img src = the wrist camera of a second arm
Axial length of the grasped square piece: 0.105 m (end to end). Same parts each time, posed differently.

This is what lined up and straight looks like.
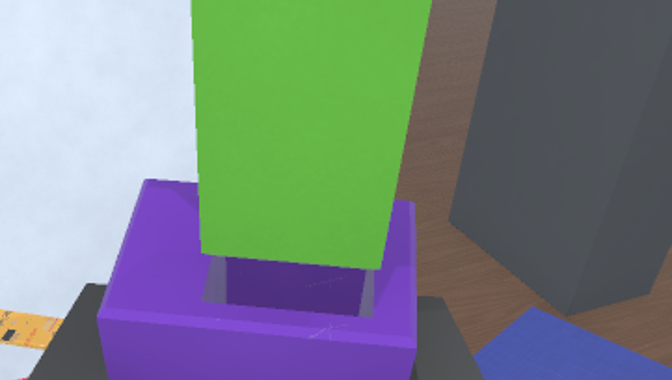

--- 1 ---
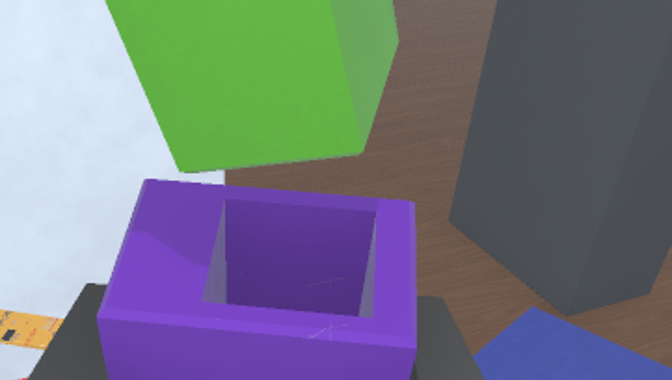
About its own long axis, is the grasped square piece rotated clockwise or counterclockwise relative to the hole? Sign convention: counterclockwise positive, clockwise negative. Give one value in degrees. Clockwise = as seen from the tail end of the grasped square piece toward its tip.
-9.5
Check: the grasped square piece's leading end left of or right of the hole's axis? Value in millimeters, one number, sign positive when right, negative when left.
-1.6
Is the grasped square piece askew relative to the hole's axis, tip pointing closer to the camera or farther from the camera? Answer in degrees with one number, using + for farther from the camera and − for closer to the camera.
0.0
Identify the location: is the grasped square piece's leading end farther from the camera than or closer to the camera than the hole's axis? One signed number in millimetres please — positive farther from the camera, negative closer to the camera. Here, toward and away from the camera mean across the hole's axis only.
1.1
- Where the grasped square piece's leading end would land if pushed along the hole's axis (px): (284, 249)

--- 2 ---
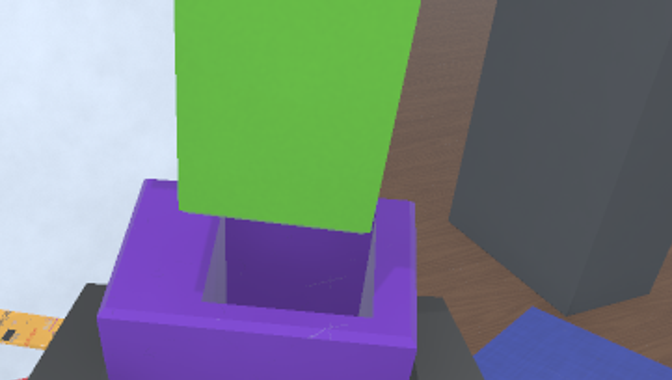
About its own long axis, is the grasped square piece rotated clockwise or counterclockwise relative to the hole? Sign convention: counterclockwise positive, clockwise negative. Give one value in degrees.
0.0
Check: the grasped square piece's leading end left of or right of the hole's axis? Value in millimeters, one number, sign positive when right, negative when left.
-2.6
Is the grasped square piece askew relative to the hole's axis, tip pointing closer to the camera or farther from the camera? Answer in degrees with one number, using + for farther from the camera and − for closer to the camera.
0.0
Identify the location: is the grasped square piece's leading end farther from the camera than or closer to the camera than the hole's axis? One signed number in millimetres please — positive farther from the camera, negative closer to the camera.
-2.1
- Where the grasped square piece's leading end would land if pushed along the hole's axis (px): (277, 261)

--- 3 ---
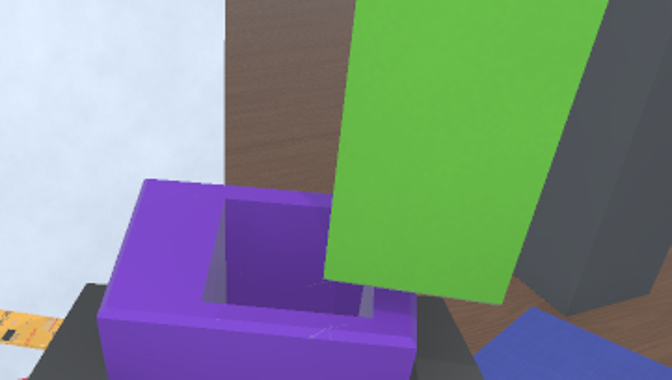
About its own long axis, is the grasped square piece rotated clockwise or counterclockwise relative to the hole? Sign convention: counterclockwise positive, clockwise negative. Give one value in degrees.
-4.8
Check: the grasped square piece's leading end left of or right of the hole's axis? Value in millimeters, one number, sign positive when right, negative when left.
18.8
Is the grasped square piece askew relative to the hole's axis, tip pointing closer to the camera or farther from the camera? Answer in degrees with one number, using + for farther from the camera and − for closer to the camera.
-2.1
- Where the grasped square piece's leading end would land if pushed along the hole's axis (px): (411, 265)

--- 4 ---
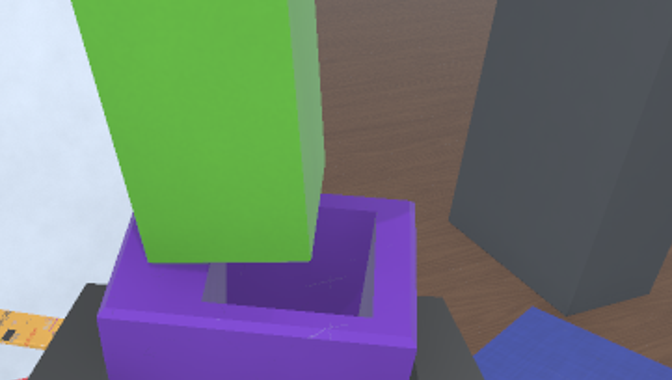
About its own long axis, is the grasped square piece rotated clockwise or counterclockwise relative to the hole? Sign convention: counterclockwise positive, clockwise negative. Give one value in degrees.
-1.3
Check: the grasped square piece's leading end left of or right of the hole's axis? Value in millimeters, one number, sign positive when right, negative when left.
-8.8
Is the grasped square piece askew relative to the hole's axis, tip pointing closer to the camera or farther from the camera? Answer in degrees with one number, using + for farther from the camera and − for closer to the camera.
-0.4
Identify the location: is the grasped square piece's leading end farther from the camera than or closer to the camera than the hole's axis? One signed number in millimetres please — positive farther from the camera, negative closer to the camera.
6.6
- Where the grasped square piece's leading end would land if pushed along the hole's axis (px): (241, 226)

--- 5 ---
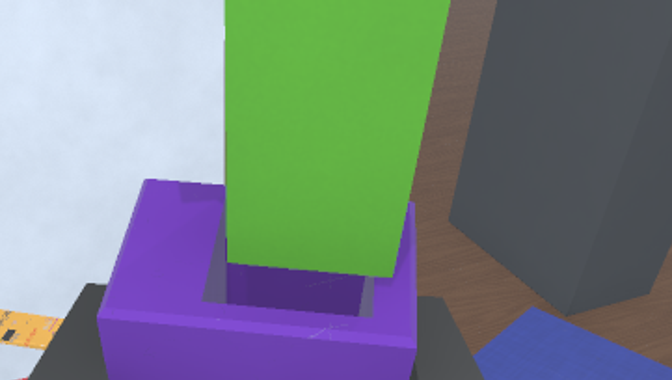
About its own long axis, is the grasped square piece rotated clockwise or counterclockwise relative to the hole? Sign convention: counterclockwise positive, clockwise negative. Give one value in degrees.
-0.1
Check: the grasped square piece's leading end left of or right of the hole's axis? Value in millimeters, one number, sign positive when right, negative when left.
2.9
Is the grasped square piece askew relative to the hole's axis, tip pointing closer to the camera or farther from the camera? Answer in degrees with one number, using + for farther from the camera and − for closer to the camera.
0.0
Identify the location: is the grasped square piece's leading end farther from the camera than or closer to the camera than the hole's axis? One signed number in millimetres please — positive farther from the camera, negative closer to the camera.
6.6
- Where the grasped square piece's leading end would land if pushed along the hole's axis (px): (313, 229)

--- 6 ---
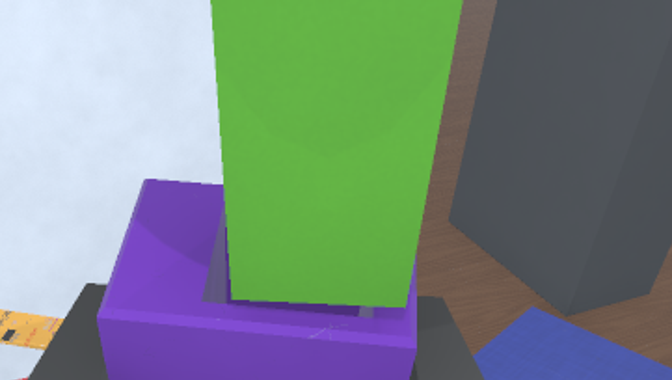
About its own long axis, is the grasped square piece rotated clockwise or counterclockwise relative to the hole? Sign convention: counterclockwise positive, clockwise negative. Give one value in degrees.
1.2
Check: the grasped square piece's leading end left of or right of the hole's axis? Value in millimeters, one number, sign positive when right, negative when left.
4.3
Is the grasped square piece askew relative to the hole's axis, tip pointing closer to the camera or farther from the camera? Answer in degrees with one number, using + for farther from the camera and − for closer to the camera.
2.8
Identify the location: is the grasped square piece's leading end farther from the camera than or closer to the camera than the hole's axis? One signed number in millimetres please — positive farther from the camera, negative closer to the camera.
-1.2
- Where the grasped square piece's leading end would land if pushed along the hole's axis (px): (320, 261)

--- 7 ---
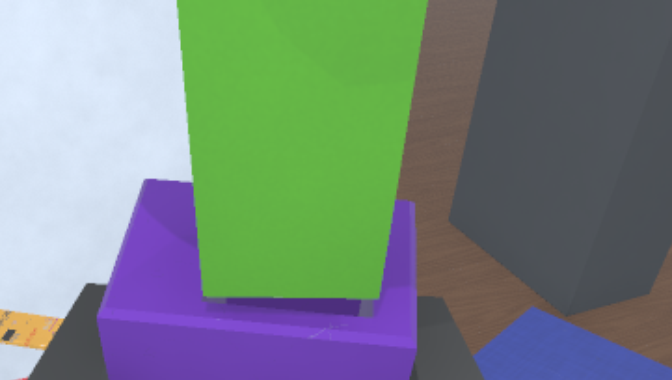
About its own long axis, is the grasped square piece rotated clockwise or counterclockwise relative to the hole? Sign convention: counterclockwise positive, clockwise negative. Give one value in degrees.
4.9
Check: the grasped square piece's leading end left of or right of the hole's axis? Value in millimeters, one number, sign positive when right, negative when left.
-0.6
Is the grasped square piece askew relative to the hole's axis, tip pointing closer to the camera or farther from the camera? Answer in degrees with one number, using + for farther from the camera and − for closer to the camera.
2.1
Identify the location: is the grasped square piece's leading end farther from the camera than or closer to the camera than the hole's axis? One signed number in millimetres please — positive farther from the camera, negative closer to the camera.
-2.0
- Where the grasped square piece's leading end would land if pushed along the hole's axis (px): (289, 262)
